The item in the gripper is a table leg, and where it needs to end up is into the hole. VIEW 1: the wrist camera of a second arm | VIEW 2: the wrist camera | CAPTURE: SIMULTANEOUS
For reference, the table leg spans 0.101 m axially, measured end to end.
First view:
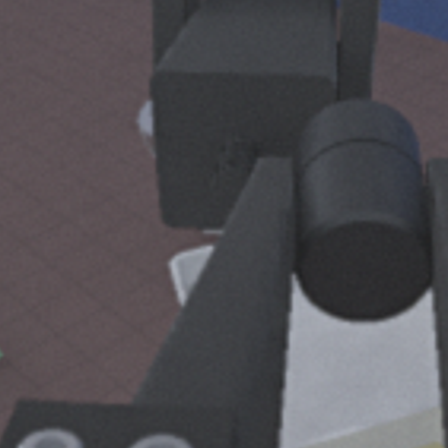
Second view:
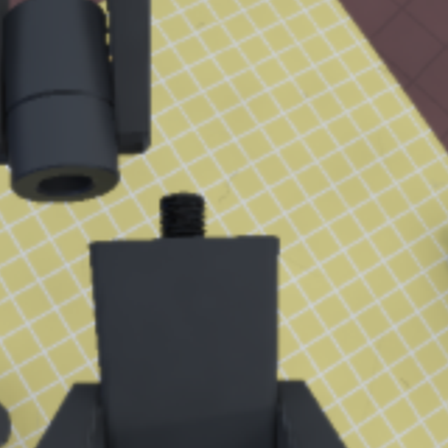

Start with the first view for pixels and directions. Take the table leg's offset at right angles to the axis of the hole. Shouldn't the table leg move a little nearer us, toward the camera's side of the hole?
Yes
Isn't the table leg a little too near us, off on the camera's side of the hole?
No
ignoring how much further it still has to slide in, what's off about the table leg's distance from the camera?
it's too far
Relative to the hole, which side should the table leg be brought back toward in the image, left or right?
Right
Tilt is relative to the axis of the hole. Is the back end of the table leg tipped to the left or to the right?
right
